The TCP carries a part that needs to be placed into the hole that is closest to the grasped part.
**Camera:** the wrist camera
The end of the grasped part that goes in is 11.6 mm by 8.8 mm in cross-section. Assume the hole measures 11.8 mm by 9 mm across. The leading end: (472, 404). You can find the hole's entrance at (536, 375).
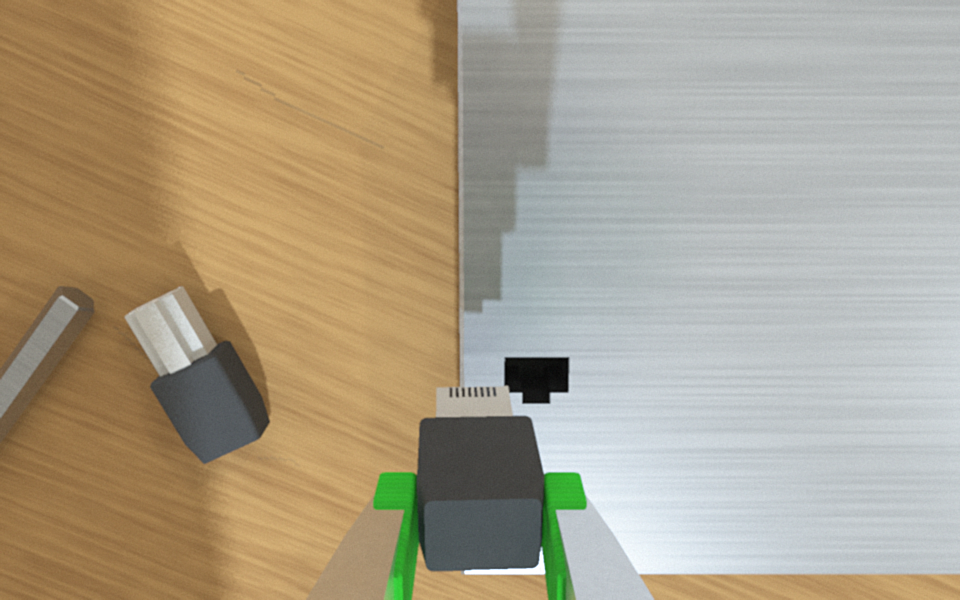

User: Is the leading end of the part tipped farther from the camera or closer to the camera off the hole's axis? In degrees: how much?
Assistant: closer, 5°
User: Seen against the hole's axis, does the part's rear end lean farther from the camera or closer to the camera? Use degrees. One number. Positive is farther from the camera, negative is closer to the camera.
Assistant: 5
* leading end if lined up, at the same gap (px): (543, 407)
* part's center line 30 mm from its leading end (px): (480, 508)
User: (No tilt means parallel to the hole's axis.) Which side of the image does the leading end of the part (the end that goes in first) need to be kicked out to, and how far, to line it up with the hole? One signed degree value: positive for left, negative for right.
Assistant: -2°
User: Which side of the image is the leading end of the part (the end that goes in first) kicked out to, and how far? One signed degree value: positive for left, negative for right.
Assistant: 2°
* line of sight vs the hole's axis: 20°
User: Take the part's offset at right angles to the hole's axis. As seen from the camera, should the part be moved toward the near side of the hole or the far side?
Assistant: far
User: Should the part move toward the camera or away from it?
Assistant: away
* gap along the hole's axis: 16.0 mm
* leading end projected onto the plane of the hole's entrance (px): (473, 372)
